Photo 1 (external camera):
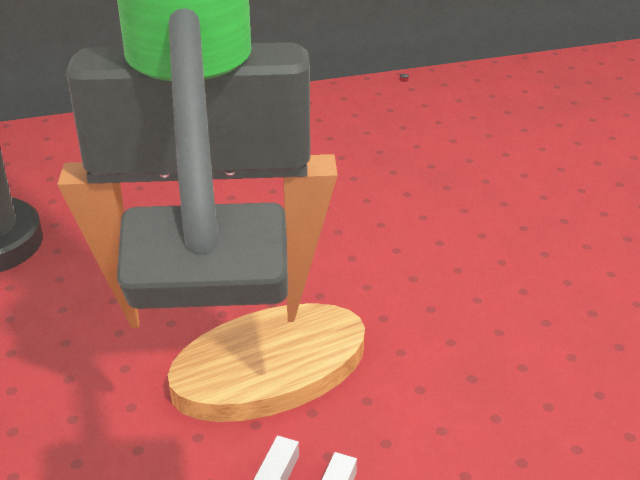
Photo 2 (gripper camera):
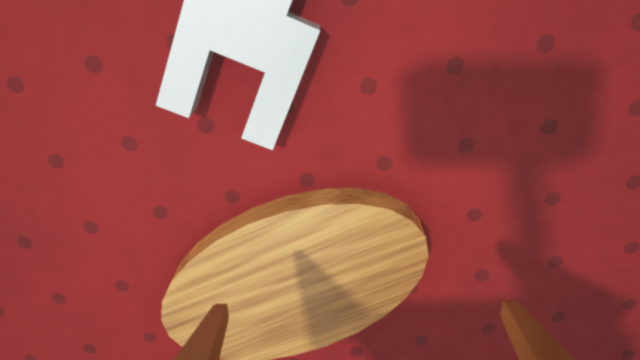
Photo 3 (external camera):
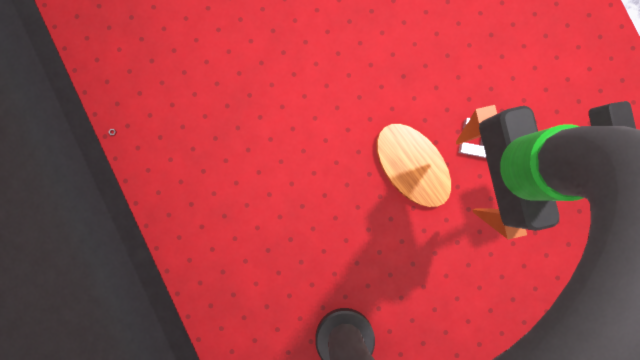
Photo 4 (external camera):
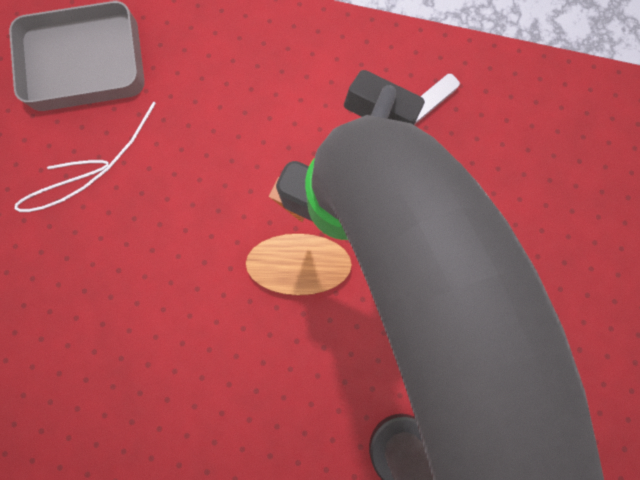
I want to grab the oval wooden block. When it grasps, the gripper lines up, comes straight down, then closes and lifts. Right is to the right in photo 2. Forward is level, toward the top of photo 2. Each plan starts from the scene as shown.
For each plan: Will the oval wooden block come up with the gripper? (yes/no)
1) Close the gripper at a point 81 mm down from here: no
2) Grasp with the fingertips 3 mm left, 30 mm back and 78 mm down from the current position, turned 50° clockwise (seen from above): yes
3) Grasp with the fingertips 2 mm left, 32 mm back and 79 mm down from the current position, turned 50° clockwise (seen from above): yes
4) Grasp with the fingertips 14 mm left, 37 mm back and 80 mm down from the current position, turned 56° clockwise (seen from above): yes
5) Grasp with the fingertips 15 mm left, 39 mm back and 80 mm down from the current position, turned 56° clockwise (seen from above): yes
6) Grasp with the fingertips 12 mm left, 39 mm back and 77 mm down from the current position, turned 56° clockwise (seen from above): yes
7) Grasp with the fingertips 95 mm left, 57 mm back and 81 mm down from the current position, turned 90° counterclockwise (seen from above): no
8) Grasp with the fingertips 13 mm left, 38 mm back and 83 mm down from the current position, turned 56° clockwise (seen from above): yes
